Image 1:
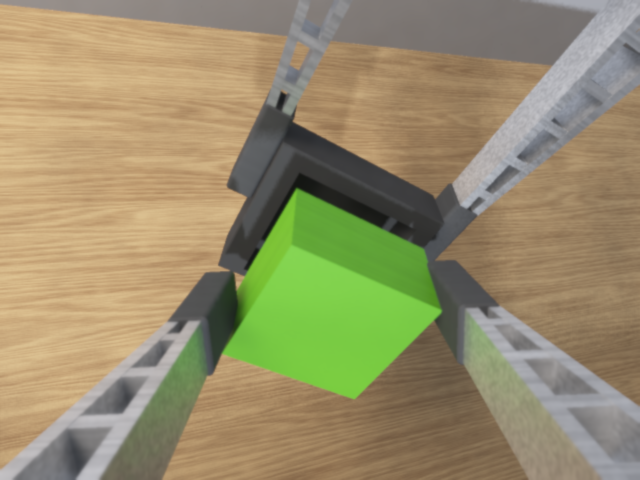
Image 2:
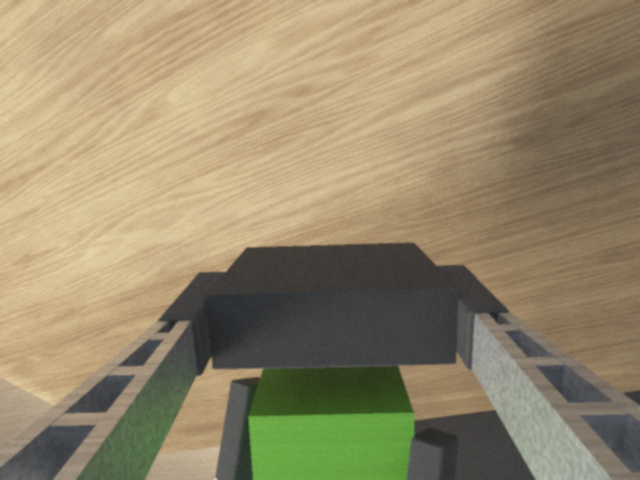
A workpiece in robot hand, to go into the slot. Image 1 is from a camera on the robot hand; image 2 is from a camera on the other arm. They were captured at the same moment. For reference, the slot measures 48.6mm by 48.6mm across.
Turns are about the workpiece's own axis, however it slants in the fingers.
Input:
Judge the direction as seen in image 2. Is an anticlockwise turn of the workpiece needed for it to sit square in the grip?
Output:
No

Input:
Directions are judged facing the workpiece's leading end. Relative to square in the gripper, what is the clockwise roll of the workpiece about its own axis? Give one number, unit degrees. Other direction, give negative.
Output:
-32

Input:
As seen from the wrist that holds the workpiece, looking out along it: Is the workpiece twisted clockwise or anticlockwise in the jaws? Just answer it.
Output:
Clockwise

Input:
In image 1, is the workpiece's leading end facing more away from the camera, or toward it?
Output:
Away

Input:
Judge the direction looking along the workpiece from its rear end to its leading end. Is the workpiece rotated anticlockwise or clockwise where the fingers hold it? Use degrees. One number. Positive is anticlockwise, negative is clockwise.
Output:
-32
